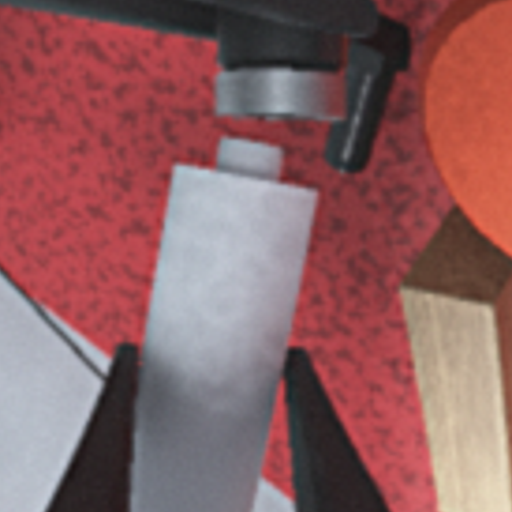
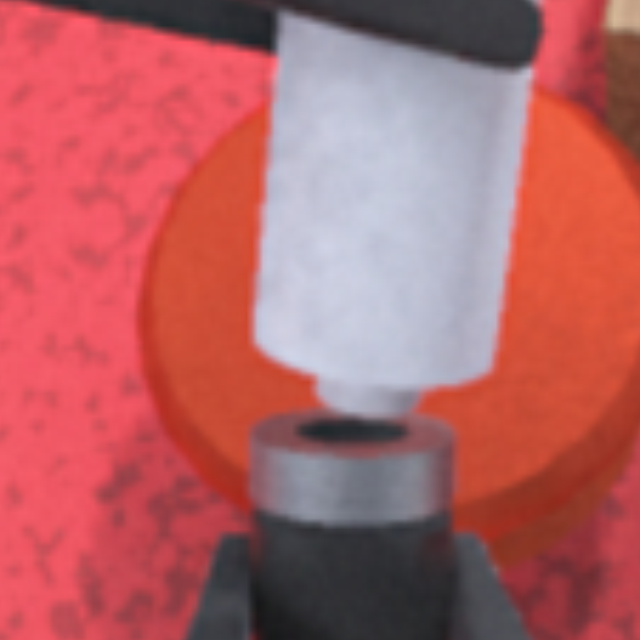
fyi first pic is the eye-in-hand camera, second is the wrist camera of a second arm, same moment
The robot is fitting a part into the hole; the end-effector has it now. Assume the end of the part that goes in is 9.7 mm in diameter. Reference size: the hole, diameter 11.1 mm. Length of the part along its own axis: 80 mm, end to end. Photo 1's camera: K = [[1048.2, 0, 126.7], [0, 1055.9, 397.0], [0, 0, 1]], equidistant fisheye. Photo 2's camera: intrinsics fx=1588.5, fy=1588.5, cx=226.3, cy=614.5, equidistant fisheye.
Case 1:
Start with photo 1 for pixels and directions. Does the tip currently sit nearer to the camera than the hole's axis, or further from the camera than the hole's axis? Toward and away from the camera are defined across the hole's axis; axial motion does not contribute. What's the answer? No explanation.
Nearer
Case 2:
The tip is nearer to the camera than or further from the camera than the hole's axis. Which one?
Nearer
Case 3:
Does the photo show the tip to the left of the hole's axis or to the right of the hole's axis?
Left
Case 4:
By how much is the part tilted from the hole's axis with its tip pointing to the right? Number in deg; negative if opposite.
+9
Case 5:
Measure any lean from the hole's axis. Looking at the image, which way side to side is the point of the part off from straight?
Right
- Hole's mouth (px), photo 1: (280, 116)
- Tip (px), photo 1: (252, 143)
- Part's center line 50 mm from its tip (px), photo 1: (192, 461)
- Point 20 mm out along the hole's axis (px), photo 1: (277, 247)
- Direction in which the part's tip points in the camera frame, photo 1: [0.17, -0.96, -0.22]
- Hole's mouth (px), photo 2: (352, 431)
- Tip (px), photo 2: (367, 398)
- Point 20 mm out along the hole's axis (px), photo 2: (353, 223)
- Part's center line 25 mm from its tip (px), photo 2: (397, 133)
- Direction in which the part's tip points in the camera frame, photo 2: [-0.07, 0.88, 0.47]
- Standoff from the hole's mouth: 4.2 mm
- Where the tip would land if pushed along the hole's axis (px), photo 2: (366, 442)
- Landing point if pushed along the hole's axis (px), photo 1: (253, 115)
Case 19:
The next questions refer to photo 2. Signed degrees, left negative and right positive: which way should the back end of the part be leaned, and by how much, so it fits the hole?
-6°
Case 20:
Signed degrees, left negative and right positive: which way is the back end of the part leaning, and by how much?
+6°
